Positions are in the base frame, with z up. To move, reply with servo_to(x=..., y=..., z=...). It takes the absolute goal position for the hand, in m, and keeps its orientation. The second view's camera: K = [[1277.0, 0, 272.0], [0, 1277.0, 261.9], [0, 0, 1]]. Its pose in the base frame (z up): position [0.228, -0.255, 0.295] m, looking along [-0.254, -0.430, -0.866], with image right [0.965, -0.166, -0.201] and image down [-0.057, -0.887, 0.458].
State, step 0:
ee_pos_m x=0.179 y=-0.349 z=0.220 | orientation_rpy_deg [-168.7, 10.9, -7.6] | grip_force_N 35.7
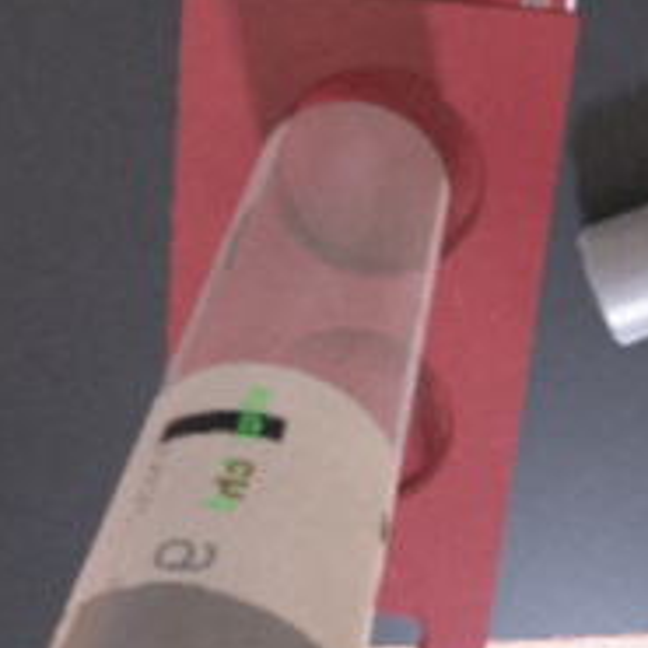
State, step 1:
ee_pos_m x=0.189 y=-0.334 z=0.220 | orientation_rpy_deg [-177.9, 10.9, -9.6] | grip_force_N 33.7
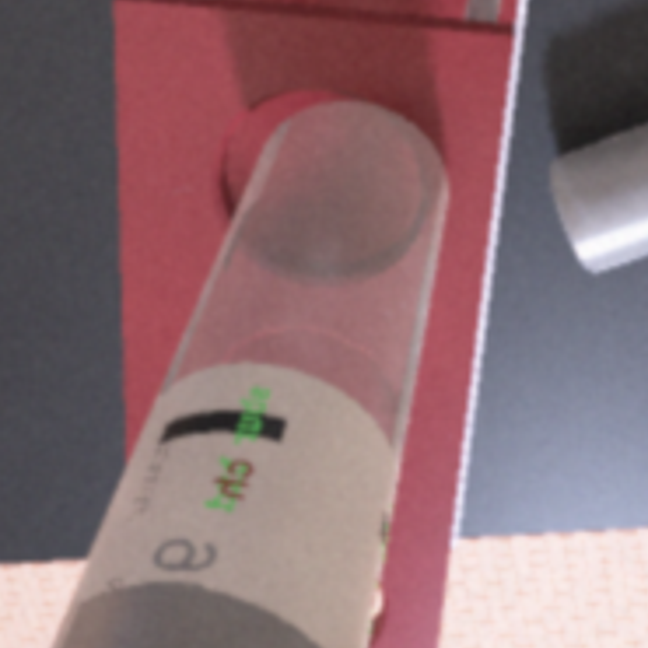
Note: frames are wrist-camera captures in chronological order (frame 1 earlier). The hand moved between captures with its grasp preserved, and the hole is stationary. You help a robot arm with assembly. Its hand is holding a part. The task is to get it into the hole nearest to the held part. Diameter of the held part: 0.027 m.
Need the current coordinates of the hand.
x=0.189 y=-0.334 z=0.220
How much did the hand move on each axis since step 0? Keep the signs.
x=0.010 y=0.015 z=0.000
